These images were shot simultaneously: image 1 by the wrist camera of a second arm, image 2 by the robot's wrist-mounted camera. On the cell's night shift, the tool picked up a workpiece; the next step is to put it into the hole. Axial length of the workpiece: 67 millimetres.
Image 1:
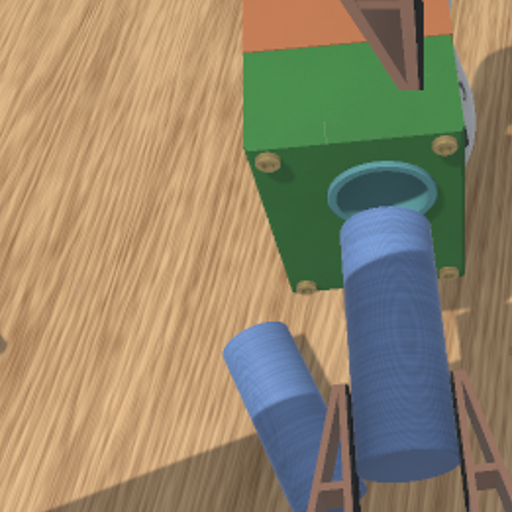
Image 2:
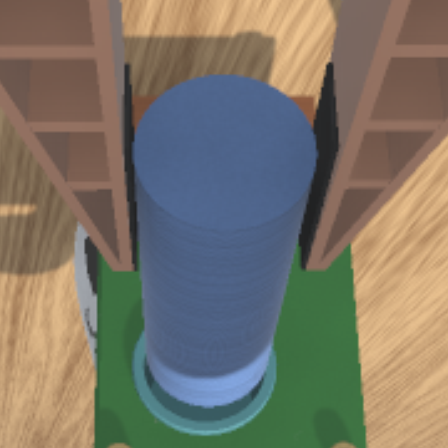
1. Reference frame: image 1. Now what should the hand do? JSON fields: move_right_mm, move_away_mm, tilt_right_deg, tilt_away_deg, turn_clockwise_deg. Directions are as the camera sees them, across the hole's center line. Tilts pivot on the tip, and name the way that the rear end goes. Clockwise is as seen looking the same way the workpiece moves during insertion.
{"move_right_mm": 0.1, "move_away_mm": 1.8, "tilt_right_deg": -1, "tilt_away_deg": 0, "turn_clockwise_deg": 0}
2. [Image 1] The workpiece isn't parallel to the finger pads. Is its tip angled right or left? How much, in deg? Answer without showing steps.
0°
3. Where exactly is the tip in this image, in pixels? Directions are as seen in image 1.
(385, 231)
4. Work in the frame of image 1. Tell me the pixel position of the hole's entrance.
(382, 198)
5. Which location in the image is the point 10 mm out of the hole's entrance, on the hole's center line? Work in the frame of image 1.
(385, 227)
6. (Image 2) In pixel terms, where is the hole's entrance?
(204, 364)
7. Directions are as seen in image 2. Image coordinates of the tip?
(207, 348)
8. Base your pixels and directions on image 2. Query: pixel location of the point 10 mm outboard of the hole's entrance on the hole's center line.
(206, 345)
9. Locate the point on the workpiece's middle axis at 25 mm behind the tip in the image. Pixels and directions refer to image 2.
(212, 291)
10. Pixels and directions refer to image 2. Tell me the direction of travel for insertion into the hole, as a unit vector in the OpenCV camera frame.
[-0.01, 0.33, 0.94]
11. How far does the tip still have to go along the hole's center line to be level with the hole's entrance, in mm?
12.3 mm
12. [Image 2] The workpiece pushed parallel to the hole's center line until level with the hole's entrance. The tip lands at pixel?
(204, 372)
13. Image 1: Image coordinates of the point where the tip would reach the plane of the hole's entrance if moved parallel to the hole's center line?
(382, 194)
